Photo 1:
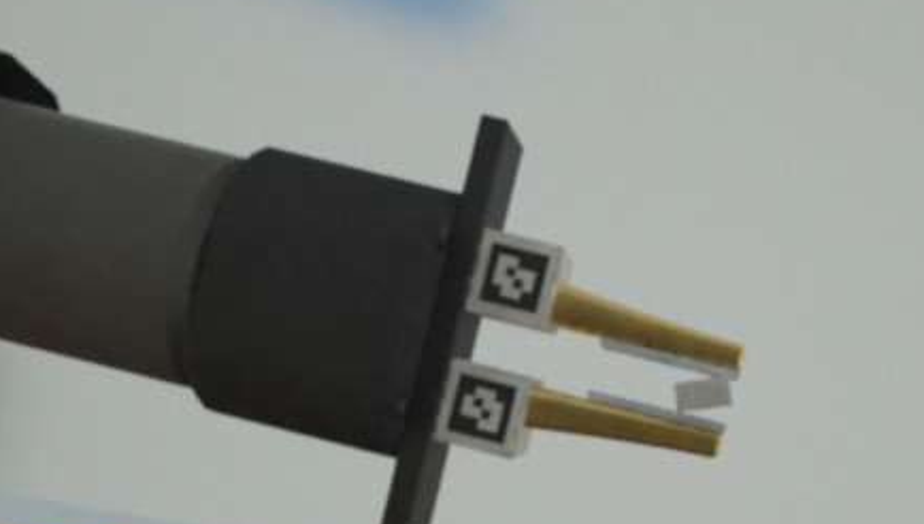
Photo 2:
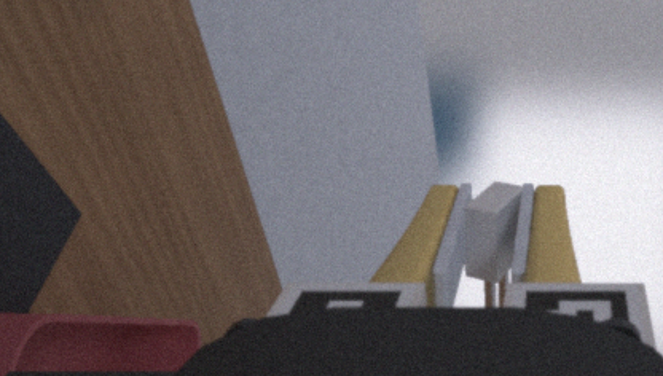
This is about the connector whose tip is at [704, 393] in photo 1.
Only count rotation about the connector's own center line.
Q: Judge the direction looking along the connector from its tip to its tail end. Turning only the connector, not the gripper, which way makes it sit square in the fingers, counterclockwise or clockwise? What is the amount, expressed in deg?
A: 22° clockwise
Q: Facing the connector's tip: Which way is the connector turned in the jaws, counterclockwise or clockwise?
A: Counterclockwise
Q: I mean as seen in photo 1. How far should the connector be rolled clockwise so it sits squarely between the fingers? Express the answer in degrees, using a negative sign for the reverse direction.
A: +22
